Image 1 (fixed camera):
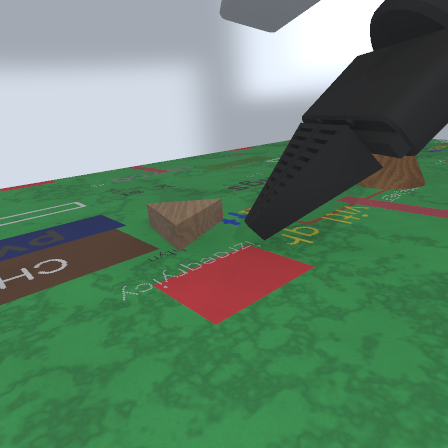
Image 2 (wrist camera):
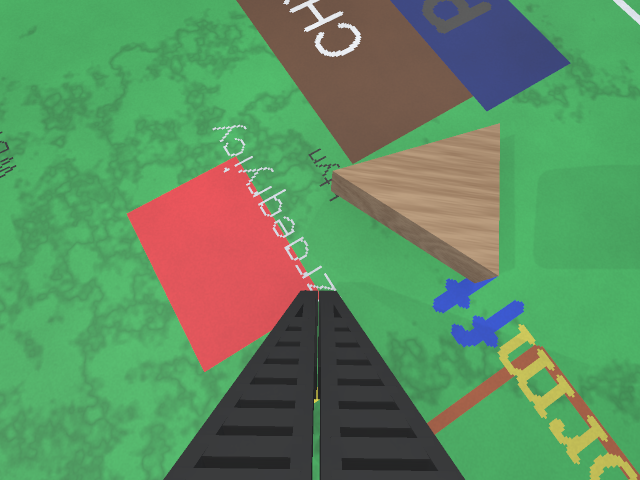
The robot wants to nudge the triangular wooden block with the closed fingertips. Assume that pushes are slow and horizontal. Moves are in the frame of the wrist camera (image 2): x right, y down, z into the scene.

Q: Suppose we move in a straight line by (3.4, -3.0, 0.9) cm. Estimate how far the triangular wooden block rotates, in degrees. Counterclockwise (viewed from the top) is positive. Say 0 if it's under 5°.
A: 0

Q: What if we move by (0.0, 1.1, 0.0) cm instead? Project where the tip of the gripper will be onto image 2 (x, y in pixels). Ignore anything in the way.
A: (318, 341)
